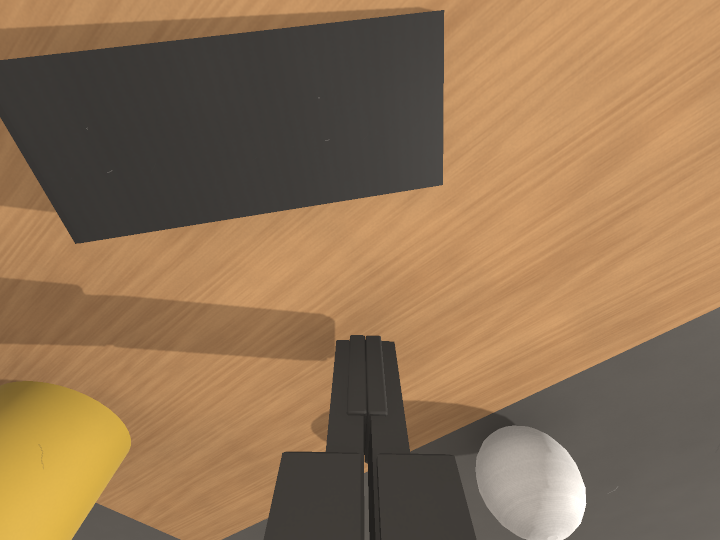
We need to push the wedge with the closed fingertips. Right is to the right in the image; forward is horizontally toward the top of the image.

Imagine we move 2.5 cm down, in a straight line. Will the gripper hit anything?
Yes.

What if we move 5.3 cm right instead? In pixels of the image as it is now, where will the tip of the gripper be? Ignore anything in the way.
[489, 359]

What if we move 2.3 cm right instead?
[419, 359]

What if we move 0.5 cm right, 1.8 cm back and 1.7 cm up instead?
[376, 423]
